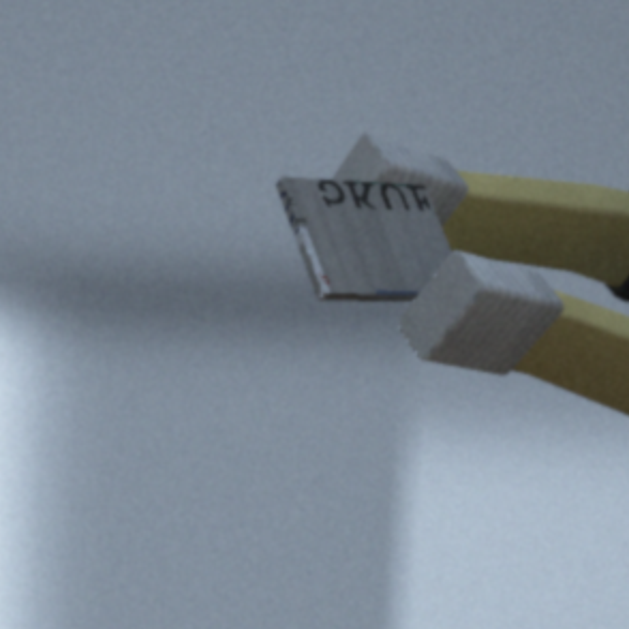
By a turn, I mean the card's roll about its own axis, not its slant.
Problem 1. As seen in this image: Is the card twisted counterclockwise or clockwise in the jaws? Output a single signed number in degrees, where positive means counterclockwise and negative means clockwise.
-15
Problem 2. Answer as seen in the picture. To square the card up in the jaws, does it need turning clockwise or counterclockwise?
Counterclockwise
